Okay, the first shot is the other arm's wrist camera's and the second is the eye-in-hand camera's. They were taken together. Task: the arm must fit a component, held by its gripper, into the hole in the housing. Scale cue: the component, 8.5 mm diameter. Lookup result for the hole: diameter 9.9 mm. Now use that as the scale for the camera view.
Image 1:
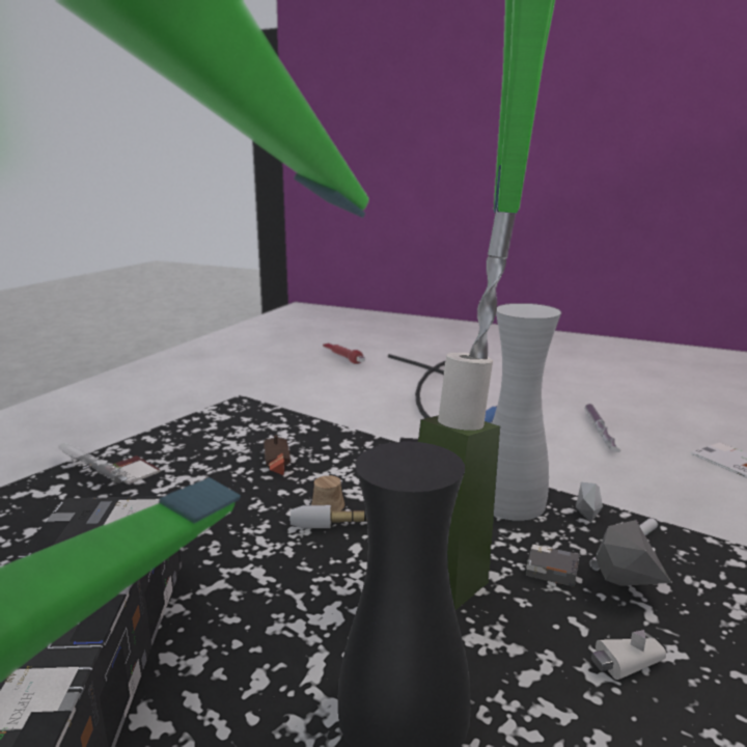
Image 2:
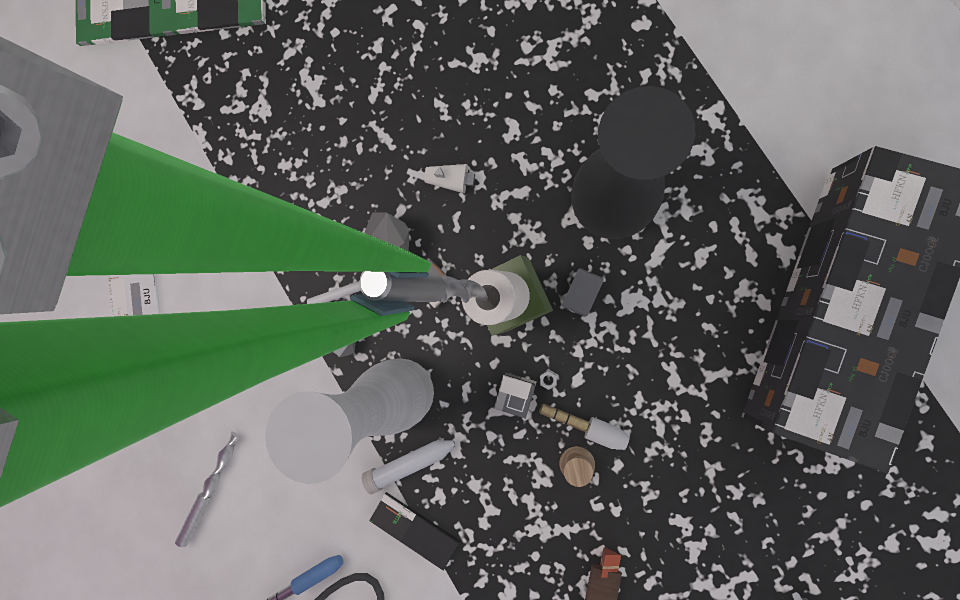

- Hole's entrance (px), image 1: (469, 357)
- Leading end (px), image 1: (478, 357)
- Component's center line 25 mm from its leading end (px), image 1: (488, 303)
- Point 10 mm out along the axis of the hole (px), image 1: (472, 335)
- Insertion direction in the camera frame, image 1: [-0.10, 0.97, 0.23]
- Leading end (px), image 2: (479, 292)
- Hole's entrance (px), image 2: (487, 297)
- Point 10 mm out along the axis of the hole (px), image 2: (480, 298)
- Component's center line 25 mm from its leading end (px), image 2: (456, 290)
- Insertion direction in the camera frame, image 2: [0.27, -0.04, 0.96]
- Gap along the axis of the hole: 0.4 mm
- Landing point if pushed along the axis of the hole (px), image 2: (479, 292)
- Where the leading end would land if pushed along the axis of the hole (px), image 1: (478, 358)

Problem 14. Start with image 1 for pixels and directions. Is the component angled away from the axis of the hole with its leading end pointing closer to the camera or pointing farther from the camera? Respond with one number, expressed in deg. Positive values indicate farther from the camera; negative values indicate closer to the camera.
1

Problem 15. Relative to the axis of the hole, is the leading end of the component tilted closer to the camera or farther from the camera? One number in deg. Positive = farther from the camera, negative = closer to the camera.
1

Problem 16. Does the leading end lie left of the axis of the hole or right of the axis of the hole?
Right

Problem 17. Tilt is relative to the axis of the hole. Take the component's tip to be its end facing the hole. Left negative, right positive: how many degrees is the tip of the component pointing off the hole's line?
-3°
